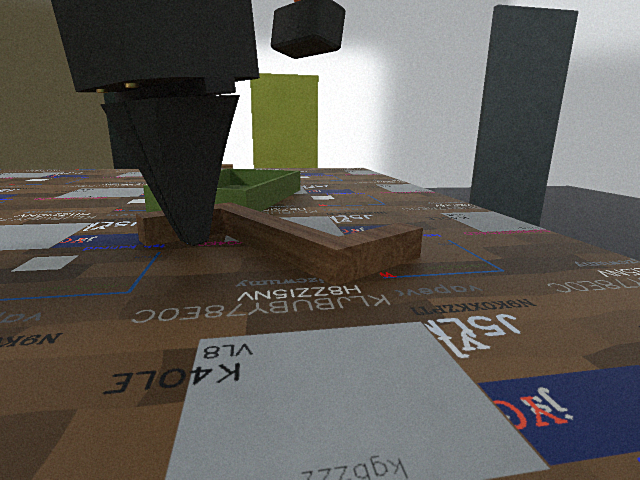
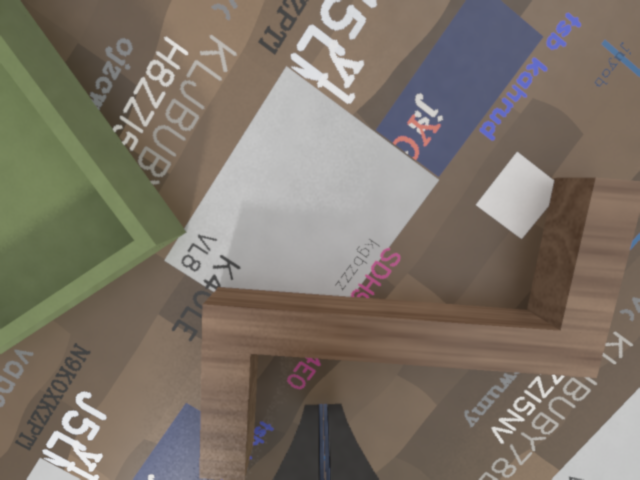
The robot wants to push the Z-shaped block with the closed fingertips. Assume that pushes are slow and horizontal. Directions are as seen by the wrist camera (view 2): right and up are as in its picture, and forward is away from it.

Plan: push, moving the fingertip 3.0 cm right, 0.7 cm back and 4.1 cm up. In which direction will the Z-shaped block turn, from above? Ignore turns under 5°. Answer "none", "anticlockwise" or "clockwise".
none

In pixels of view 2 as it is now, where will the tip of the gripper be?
[416, 298]

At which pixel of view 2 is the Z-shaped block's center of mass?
[398, 330]
